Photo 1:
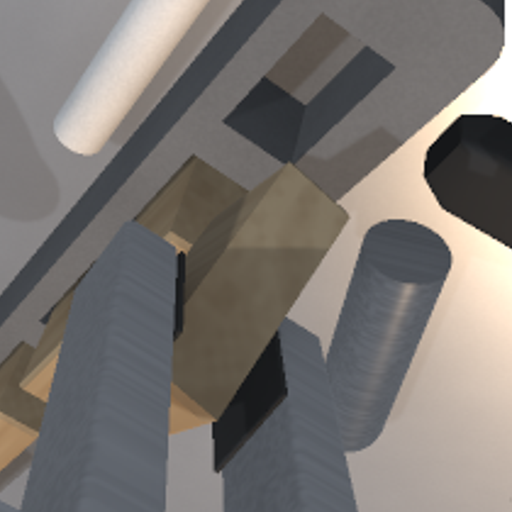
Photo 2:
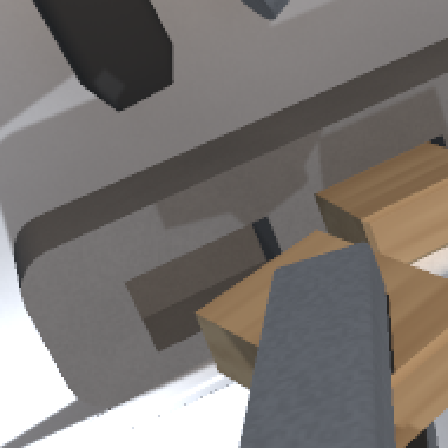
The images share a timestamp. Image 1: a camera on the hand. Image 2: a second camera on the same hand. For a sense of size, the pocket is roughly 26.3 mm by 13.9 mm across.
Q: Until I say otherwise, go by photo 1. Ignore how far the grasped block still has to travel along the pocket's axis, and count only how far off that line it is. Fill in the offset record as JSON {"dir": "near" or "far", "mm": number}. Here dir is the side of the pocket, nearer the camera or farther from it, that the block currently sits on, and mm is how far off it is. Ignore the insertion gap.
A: {"dir": "far", "mm": 5}
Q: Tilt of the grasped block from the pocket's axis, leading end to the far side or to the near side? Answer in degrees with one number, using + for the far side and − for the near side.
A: -12.2
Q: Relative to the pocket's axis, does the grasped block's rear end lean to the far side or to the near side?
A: Far side
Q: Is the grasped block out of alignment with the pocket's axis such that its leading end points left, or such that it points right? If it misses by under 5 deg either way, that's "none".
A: Right
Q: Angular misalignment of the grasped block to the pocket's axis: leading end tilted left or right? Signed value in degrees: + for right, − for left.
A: 17.4
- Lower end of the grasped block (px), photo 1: (280, 213)
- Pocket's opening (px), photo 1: (304, 95)
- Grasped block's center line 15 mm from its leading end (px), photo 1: (225, 290)
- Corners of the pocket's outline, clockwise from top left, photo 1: (322, 12), (396, 67), (290, 168), (221, 121)
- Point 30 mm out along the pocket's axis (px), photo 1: (270, 226)
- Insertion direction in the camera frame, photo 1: [0.23, -0.67, 0.70]
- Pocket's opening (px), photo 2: (212, 284)
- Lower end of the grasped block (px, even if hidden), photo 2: (264, 297)
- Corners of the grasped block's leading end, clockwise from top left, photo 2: (198, 312), (309, 236), (323, 284), (217, 361)
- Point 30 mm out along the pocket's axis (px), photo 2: (263, 342)
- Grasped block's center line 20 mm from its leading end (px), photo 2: (355, 340)
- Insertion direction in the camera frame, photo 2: [-0.38, -0.26, 0.89]
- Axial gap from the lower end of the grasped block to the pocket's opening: 22 mm
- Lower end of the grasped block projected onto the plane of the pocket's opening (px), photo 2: (227, 260)
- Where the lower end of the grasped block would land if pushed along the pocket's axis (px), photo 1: (303, 120)
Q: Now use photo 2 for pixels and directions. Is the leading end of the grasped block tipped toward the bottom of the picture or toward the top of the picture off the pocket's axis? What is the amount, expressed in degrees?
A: Up, 3.8 deg
